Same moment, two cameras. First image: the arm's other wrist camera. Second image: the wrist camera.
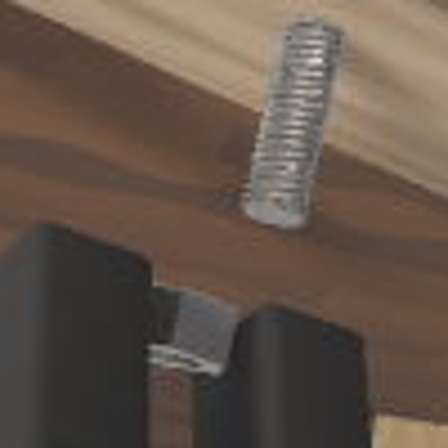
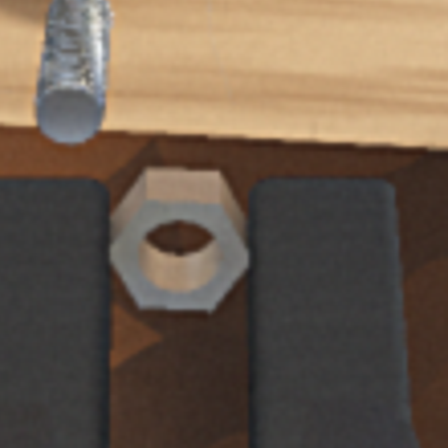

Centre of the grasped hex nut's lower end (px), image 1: [180, 297]
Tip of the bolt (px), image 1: [273, 216]
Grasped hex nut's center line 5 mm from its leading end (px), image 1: [166, 355]
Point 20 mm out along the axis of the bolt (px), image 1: [226, 434]
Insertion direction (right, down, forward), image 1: [0.22, -0.96, 0.19]
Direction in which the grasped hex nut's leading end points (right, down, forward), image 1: [0.24, -0.96, 0.14]
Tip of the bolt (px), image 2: [69, 115]
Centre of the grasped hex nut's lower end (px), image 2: [179, 221]
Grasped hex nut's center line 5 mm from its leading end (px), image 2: [179, 255]
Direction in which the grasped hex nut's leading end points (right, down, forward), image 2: [0.00, -0.53, 0.85]
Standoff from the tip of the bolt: 10.7 mm
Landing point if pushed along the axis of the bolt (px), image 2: [179, 149]
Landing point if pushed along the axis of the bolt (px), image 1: [207, 177]
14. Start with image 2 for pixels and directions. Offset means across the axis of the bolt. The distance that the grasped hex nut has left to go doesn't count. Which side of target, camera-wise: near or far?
Far.
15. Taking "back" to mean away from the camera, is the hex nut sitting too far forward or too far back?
too far back
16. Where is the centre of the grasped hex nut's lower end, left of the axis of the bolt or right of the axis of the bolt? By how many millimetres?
Right, 9.3 mm
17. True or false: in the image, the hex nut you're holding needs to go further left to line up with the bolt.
True
